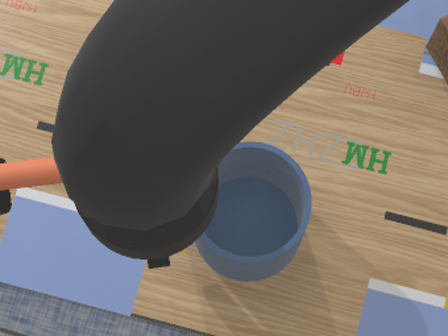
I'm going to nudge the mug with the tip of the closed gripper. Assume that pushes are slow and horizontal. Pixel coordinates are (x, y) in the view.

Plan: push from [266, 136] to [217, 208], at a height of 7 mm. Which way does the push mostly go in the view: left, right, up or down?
down

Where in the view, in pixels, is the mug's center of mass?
[241, 210]

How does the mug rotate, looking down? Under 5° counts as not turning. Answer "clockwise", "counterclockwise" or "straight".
counterclockwise
